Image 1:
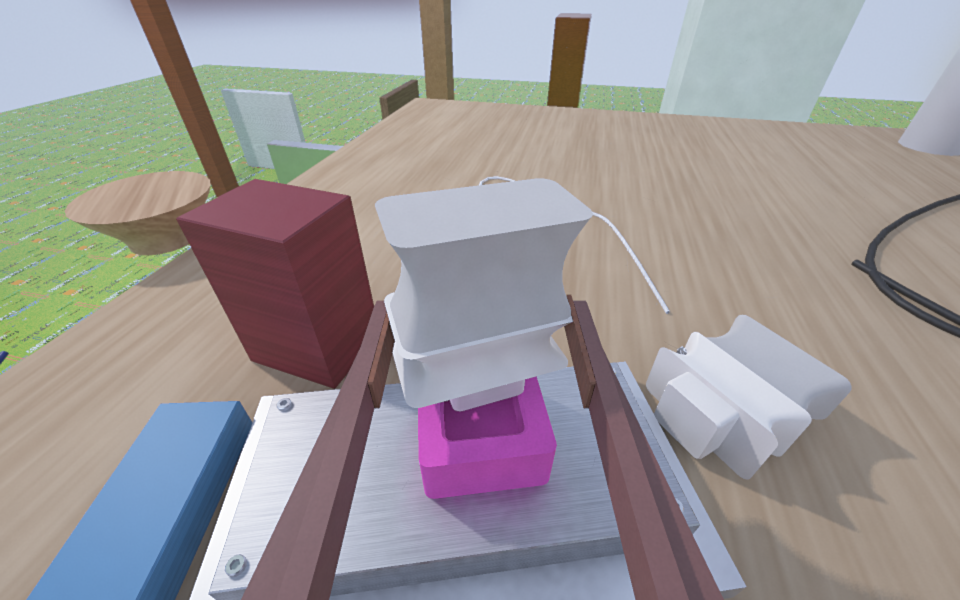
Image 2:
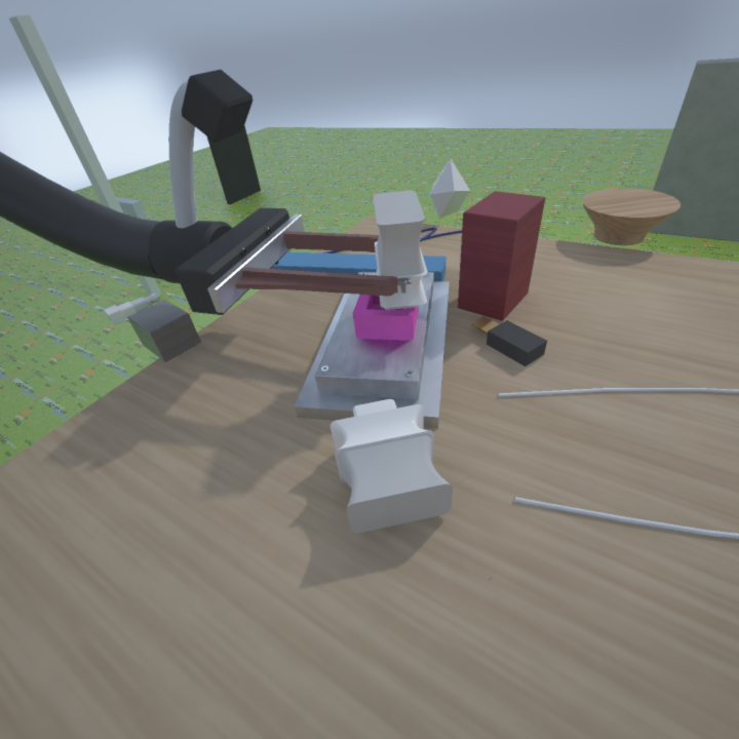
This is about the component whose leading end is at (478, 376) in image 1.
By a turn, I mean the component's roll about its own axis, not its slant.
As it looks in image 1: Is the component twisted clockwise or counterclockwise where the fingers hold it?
counterclockwise
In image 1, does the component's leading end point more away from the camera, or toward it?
away
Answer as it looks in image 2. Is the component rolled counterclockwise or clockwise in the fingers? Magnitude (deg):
20 degrees counterclockwise
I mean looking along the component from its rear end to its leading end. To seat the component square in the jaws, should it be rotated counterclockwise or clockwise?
clockwise
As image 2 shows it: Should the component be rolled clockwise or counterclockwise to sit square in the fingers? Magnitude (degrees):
20 degrees clockwise
